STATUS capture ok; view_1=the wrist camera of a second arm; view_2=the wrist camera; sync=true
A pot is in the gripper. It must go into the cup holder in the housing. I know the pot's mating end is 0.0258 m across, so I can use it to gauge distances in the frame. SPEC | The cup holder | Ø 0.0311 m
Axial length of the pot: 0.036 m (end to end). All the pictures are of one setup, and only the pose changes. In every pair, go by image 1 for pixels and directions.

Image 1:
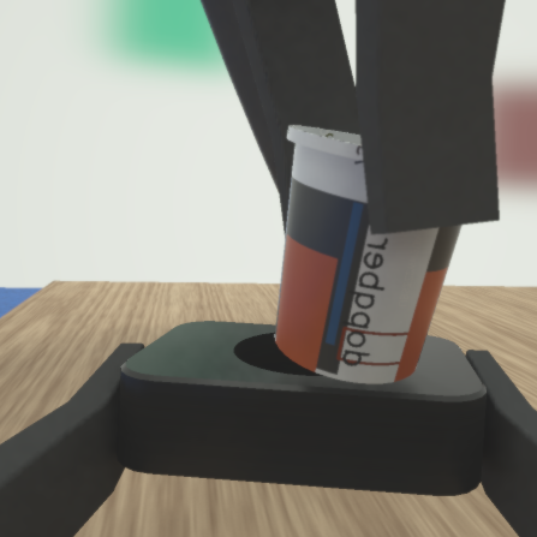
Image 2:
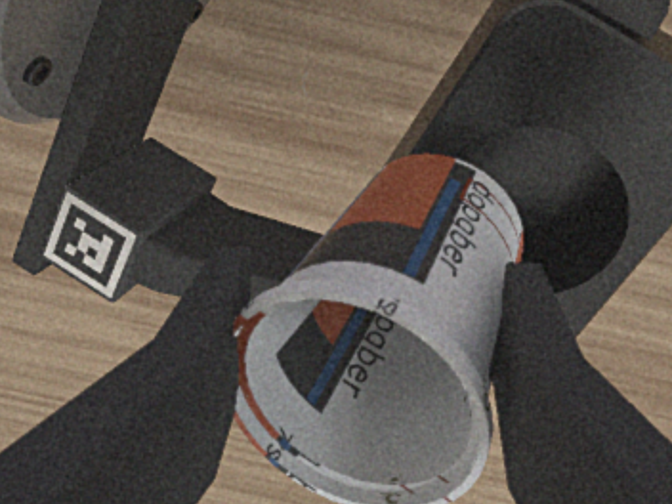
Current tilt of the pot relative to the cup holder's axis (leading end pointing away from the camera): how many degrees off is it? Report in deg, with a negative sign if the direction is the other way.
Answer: +9
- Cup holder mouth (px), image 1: [312, 350]
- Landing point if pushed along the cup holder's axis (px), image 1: [344, 371]

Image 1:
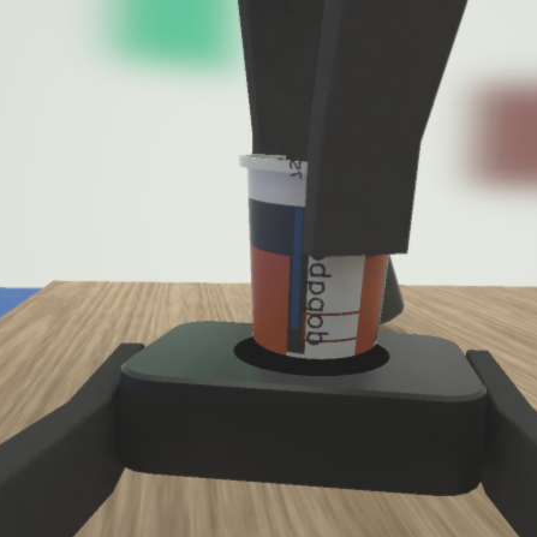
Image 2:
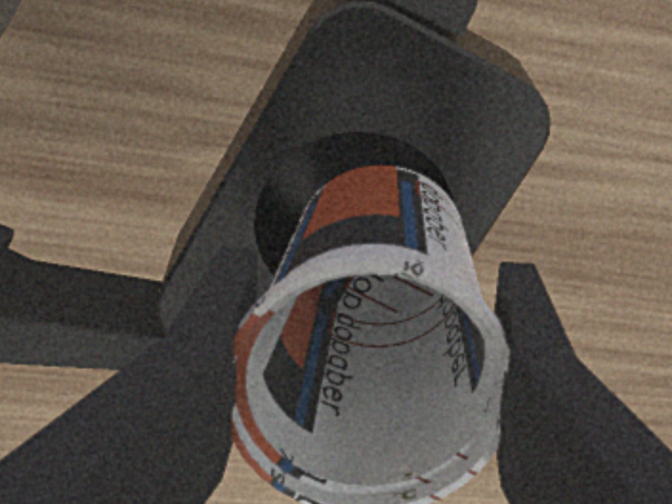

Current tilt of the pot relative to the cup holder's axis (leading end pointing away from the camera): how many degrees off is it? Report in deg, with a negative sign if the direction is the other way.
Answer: +6
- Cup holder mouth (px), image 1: [312, 350]
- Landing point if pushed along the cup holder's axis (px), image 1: [315, 344]

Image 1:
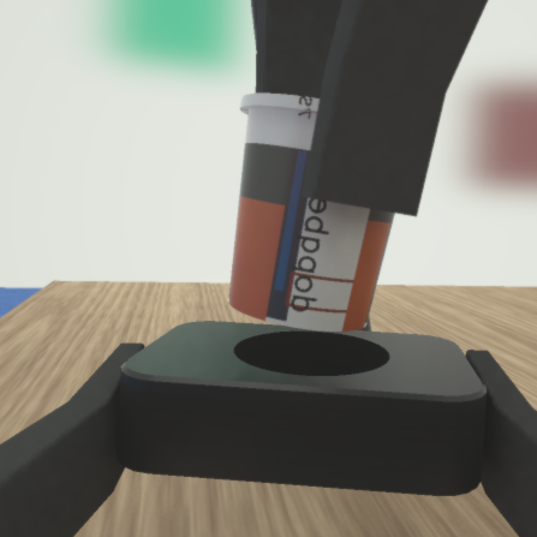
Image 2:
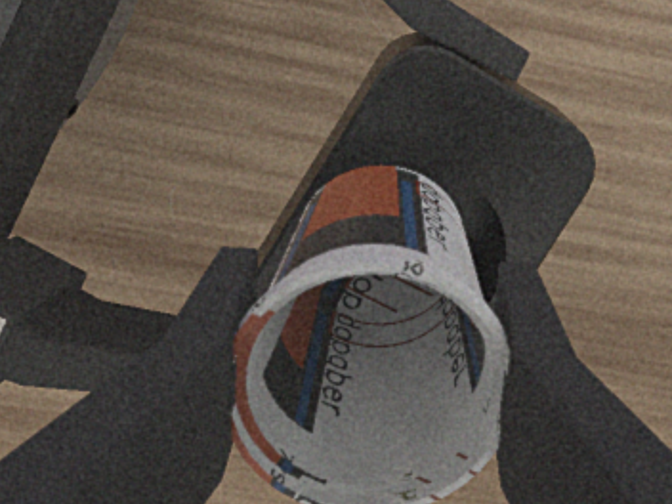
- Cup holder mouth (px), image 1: [312, 350]
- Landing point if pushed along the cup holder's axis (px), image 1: [295, 362]

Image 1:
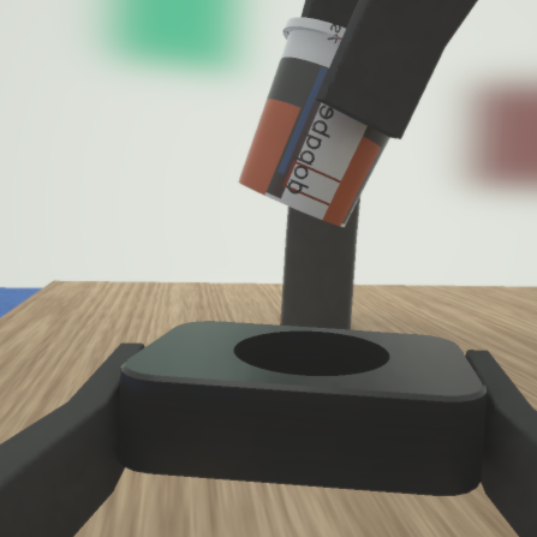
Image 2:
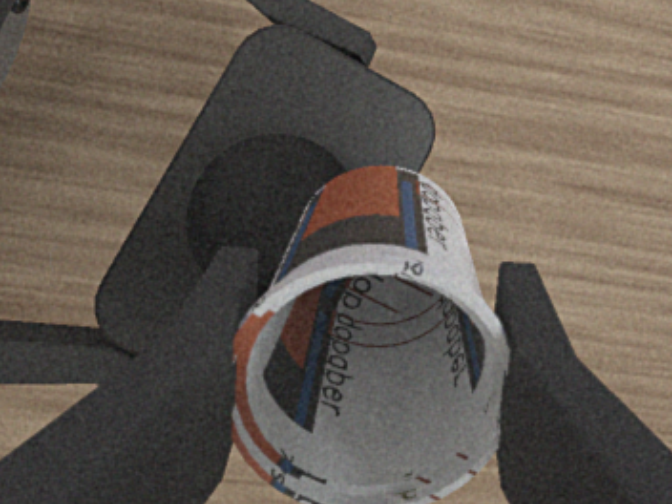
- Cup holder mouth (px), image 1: [312, 350]
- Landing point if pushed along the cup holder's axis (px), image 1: [284, 330]
